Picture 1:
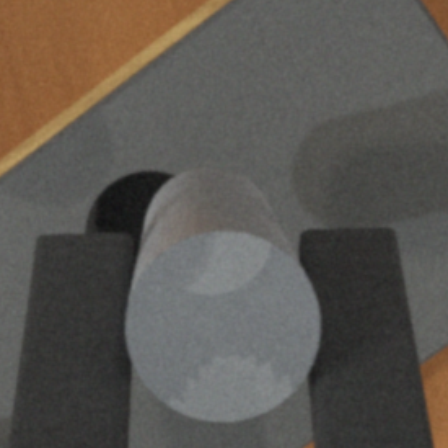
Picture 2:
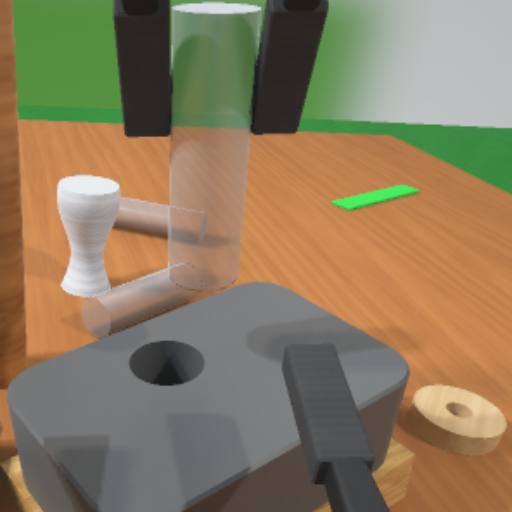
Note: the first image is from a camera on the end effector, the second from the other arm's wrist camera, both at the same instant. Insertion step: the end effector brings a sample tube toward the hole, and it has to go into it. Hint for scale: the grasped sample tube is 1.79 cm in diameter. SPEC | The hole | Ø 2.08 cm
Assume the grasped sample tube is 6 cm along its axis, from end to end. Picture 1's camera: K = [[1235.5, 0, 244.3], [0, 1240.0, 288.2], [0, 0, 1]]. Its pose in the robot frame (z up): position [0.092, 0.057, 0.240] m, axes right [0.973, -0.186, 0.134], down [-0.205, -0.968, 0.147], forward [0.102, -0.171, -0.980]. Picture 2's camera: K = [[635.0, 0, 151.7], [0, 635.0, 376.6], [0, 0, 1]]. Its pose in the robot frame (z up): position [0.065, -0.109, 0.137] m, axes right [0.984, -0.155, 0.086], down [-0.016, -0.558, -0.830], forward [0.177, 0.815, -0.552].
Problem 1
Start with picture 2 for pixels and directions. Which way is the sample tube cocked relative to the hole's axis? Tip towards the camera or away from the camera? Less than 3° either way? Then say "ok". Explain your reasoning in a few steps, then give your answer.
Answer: Tip at x=202, y=276
50 mm back along its center line: x=213, y=63
If it were straight, that would be at x=209, y=64
The difference has a component of 1.6 px away from the camera
At about 1.08 px/mm, that's 1.6 / 1.08 = 1.5 mm
Its tail end leans asin(1.5 / 50) = 2° that way, so its tip points towards the camera
Final answer: ok
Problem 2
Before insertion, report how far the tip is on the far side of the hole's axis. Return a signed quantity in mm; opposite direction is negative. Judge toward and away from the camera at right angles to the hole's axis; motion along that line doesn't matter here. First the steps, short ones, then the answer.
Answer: Tip at x=202, y=276, hole at x=166, y=362
Gap along the axis ≈ 23.5 mm
Pushed straight in, it lands at x=200, y=351
Its miss has a component of 11.3 px away from the camera
Scale that way ≈ 2.12 px/mm
Offset = 11.3 / 2.12 = 5.3 mm
Final answer: 5.3
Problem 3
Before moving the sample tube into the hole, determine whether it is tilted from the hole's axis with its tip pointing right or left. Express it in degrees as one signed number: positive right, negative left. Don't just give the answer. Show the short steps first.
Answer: Tip at x=202, y=276
50 mm back along its center line: x=213, y=63
If it were straight, that would be at x=209, y=64
The difference has a component of 4.2 px right
At about 4.78 px/mm, that's 4.2 / 4.78 = 0.9 mm
Its tail end leans asin(0.9 / 50) = 1° that way, so its tip points left
Final answer: -1
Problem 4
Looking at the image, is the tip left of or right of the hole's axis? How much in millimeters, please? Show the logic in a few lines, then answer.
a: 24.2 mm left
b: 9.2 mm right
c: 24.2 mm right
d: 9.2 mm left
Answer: Tip at x=202, y=276, hole at x=166, y=362
Gap along the axis ≈ 23.5 mm
Pushed straight in, it lands at x=200, y=351
Its miss has a component of 33.2 px right
Scale that way ≈ 3.62 px/mm
Offset = 33.2 / 3.62 = 9.2 mm
Final answer: b
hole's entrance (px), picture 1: x=150, y=236
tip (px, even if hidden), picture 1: x=209, y=230
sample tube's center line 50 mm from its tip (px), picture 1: x=220, y=305
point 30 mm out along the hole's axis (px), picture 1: x=140, y=276
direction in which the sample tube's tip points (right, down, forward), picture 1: [-0.05, -0.19, 0.98]
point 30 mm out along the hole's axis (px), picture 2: x=166, y=263
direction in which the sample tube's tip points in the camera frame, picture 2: [0.00, 0.81, 0.59]
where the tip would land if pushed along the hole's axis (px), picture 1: x=208, y=203
